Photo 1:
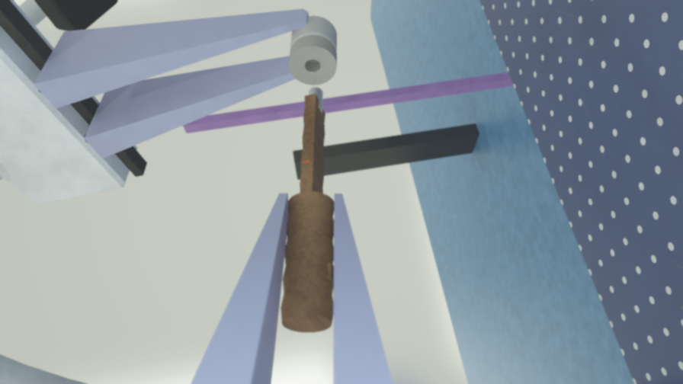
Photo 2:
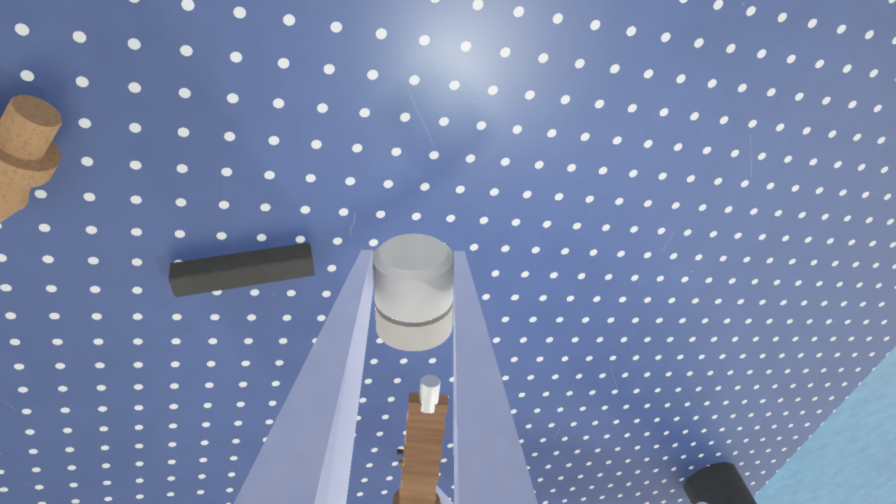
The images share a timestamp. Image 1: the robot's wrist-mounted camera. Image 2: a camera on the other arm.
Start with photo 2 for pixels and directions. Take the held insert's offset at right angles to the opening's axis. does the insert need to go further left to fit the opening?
yes
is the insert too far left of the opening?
no
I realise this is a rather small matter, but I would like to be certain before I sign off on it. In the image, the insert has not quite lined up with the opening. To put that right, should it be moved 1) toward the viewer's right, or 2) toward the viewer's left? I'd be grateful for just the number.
2
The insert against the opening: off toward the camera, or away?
away
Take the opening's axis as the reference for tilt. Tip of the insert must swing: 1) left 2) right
1
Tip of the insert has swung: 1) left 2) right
2
